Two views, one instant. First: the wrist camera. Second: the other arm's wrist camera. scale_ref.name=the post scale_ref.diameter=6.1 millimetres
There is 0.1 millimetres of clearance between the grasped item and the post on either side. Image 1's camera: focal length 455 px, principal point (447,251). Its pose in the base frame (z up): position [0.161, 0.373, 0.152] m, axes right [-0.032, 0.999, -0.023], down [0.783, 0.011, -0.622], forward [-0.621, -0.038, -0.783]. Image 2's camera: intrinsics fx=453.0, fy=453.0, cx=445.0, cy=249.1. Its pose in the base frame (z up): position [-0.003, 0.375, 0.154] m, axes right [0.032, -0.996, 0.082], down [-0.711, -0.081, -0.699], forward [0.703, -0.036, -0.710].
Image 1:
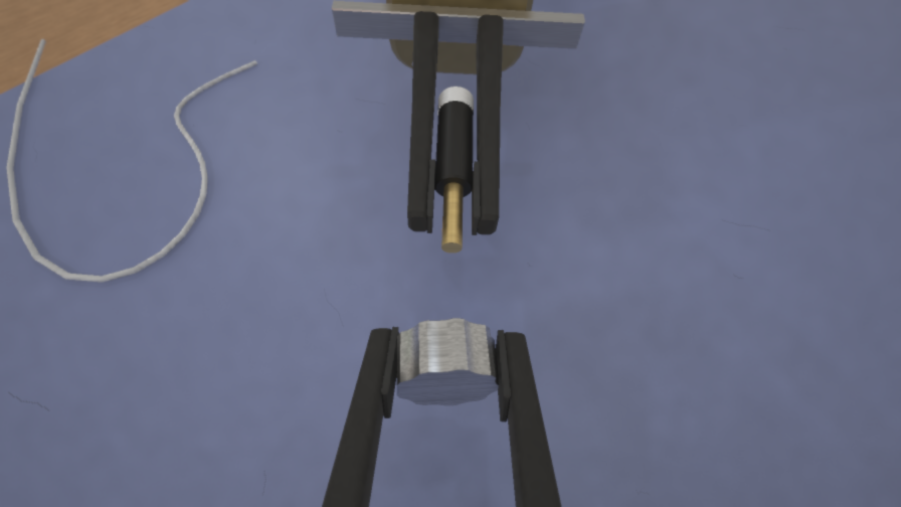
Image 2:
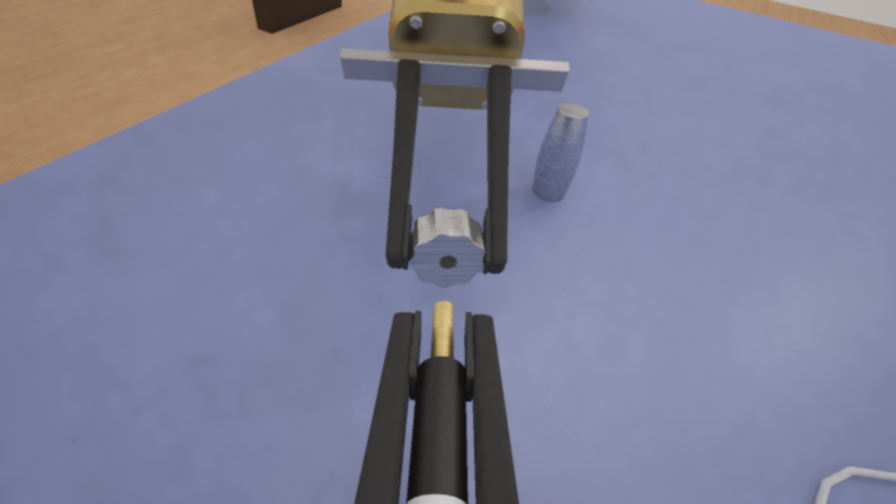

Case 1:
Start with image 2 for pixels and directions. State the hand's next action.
Swing the grasped item's back end 5 degrees right and 6 degrees away from the camera, pivoting on its leading end. Shift the grasped item 1 mm left and 4 mm towards the camera. Then push it straight on.

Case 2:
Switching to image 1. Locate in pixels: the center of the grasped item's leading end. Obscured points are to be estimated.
(445,340)

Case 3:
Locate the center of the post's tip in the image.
(451,247)

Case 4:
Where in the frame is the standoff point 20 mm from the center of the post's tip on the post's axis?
(450,311)

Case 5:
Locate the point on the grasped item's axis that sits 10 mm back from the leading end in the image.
(447,376)

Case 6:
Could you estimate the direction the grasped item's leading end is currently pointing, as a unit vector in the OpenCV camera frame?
[-0.05, -0.81, 0.59]

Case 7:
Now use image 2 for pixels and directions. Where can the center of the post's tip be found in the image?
(443,308)

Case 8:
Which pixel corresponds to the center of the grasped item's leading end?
(448,262)

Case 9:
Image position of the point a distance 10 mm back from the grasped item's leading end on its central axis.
(446,242)

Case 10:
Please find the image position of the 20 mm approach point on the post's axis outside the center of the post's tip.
(445,265)

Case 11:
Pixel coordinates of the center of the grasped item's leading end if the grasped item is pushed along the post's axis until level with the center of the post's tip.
(446,318)

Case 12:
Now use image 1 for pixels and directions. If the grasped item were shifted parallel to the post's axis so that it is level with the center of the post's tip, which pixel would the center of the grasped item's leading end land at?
(448,254)

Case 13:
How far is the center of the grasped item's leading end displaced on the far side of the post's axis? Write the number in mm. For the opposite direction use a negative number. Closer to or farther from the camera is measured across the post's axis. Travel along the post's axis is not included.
4

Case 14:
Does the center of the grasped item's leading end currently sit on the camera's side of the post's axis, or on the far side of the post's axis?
far side

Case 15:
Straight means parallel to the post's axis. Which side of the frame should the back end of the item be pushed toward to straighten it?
Left

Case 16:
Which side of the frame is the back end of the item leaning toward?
Right
